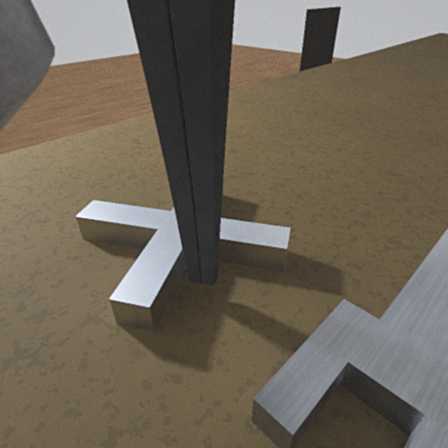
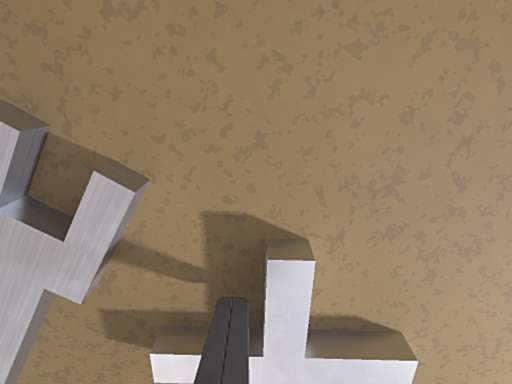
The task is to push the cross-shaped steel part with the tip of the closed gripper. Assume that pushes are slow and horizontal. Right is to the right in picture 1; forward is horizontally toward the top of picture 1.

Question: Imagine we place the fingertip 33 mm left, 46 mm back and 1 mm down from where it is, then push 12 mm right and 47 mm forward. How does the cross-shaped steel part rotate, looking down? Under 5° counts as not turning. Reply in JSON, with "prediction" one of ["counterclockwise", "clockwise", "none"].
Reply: {"prediction": "none"}
